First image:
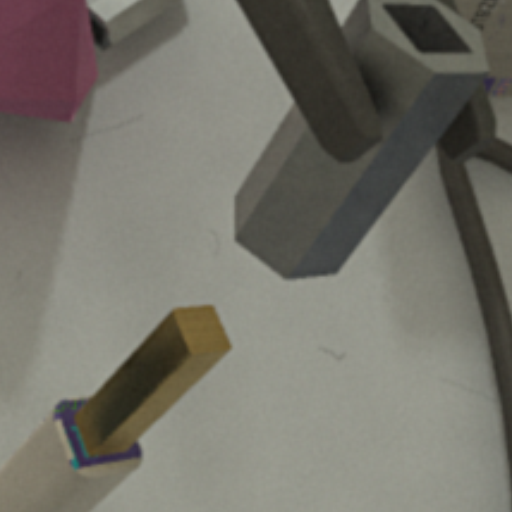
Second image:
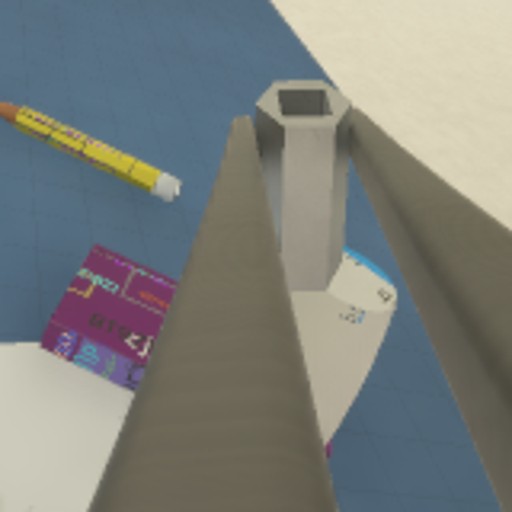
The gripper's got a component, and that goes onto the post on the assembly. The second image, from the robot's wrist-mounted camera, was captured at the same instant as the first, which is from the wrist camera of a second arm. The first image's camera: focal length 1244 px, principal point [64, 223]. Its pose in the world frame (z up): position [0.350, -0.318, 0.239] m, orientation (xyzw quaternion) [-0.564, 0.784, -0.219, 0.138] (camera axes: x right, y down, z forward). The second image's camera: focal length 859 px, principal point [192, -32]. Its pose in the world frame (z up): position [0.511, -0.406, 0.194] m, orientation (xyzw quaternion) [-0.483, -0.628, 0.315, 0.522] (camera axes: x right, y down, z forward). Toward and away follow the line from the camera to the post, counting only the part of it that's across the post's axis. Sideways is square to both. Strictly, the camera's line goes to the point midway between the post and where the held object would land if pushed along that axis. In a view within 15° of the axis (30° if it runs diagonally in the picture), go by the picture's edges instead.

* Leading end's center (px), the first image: [283, 237]
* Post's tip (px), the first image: [202, 328]
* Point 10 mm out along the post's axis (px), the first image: [245, 284]
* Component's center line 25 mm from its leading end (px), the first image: [408, 55]
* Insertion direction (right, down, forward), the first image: [-0.41, 0.56, 0.72]
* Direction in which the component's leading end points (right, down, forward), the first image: [-0.33, 0.66, 0.67]
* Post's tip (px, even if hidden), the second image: [273, 402]
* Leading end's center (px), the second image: [297, 264]
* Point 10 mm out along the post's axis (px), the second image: [271, 348]
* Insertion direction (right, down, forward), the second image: [0.06, 0.96, 0.28]
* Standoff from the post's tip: 2.30 cm
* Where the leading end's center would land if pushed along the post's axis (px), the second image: [301, 392]
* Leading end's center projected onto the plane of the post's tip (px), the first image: [177, 346]
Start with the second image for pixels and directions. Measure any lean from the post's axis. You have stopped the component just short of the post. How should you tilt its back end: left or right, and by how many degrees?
Left, 2.9°
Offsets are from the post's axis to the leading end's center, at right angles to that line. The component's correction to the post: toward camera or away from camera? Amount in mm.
Toward camera, 2.3 mm.
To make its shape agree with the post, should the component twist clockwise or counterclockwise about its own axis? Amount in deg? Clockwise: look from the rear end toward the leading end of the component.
0.0 degrees
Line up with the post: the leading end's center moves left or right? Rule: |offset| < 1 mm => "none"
Left
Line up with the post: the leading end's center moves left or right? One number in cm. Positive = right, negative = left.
-0.44
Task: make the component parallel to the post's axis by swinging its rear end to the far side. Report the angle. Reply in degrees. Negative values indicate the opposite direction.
7.2
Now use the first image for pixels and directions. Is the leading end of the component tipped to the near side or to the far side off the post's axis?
Near side
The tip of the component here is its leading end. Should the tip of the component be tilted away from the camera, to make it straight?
Yes
